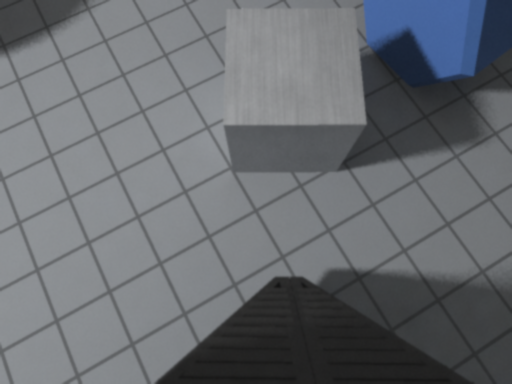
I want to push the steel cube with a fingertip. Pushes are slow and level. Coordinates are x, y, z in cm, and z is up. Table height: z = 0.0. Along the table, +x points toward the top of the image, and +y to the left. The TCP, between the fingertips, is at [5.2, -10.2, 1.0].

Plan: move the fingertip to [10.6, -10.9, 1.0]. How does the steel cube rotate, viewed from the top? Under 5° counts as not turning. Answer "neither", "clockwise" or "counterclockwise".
counterclockwise

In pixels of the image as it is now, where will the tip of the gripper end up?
[304, 144]

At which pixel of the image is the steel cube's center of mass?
[287, 99]
